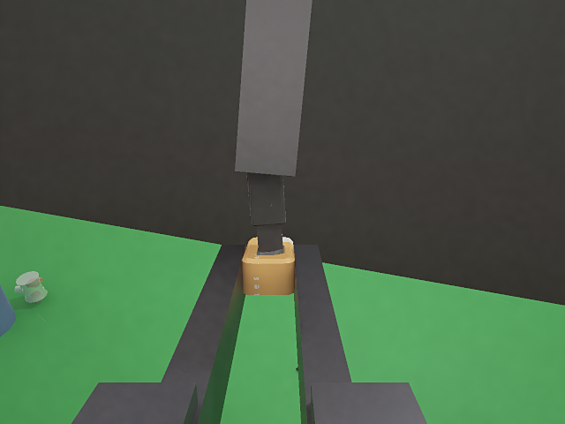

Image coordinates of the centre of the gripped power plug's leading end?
(271,245)

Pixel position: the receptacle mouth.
(271,249)

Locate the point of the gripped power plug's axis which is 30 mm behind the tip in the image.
(266,182)

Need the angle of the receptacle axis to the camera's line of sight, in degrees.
73°

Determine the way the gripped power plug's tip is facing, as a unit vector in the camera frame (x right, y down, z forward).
[0.07, 0.97, 0.22]

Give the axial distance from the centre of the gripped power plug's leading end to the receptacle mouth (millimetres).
1.9 mm

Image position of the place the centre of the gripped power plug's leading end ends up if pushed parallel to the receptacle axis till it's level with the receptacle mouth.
(271,249)

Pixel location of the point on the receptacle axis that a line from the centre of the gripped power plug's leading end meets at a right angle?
(271,245)

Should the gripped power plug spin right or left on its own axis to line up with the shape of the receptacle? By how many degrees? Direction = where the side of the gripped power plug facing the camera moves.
Left, 1°

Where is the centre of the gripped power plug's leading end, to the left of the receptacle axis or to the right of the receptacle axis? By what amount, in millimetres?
0.0 mm

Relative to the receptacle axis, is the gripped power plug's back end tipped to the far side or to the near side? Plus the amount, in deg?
Near side, 3°

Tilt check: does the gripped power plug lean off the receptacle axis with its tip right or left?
Right

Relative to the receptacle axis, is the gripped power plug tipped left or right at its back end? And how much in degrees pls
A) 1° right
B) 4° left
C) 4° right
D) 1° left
B
